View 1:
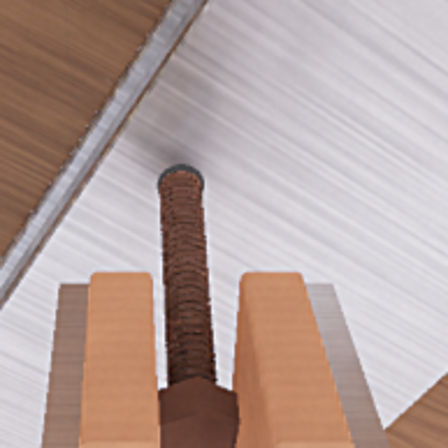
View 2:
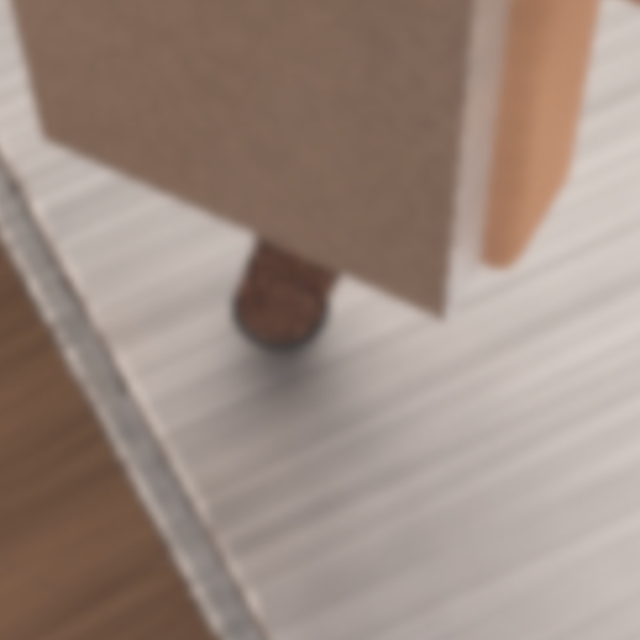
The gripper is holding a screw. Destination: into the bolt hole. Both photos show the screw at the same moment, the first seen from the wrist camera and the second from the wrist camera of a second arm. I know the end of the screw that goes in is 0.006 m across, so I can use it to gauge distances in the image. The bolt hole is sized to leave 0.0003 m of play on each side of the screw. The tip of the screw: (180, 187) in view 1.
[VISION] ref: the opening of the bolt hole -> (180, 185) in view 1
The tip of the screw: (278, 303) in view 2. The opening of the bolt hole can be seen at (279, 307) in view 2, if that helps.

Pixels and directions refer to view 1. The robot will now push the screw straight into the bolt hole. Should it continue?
No. Swing the screw's rear end 9.3 degrees to the near side, pivoting on its tip. Then push it straight in.
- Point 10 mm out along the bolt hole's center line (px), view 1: (183, 223)
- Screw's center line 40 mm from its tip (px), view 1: (193, 410)
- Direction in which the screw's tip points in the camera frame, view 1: [0.00, -0.77, 0.64]
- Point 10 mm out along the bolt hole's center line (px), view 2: (287, 227)
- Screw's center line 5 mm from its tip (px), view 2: (292, 270)
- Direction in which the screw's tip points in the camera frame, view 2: [-0.11, 0.27, 0.96]
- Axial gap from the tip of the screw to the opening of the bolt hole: 0.6 mm
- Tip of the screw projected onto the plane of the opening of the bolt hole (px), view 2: (277, 307)
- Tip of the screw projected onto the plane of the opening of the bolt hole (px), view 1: (180, 185)
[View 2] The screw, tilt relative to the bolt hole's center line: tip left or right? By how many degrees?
Left, 8.5 degrees
